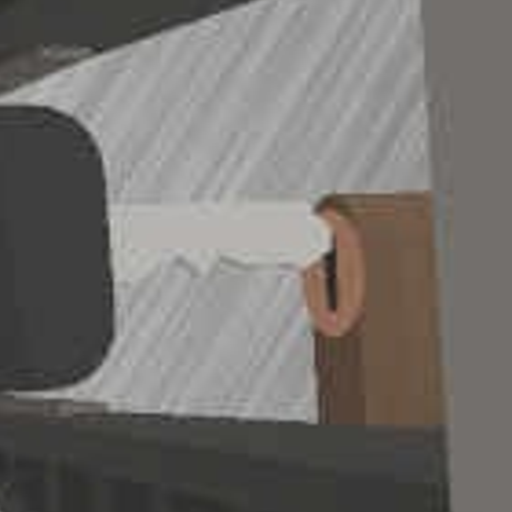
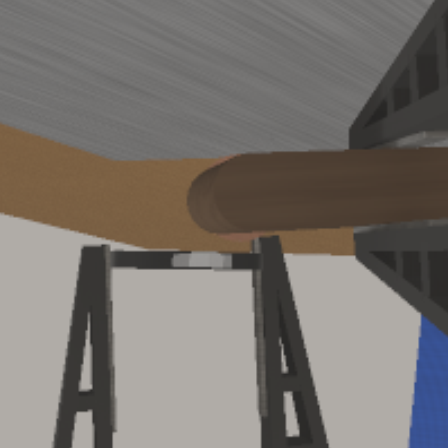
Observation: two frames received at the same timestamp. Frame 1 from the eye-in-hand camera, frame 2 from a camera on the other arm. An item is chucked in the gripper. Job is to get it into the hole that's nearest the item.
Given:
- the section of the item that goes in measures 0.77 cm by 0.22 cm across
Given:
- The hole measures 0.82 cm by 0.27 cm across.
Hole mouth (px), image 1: (331, 273)
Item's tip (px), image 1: (325, 238)
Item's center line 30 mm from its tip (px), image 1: (47, 247)
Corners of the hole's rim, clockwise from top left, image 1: (323, 235), (335, 234), (339, 310), (327, 311)
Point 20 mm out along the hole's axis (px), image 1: (159, 279)
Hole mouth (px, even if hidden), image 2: (240, 197)
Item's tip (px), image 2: (216, 260)
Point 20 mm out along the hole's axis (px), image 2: (218, 203)
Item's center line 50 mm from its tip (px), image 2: (175, 260)
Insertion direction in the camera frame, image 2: [0.29, -0.10, -0.95]
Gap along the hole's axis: 0.57 cm
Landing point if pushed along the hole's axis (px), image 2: (222, 260)
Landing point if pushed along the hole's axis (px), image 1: (375, 237)
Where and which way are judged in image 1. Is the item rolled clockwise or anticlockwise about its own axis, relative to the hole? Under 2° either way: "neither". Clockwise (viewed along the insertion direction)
Anticlockwise
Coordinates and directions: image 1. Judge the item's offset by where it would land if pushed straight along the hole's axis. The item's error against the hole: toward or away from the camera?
Toward
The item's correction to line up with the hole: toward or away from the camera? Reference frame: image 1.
Away
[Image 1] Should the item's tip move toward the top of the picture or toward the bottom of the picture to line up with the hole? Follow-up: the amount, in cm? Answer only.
Down, 0.36 cm
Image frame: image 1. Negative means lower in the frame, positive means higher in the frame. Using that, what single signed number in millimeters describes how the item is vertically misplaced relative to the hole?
+3.6 mm
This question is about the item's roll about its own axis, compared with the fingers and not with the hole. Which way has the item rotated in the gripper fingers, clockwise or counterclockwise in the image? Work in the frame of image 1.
Counterclockwise
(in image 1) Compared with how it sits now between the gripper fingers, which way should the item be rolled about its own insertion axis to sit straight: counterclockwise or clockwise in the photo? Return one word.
clockwise
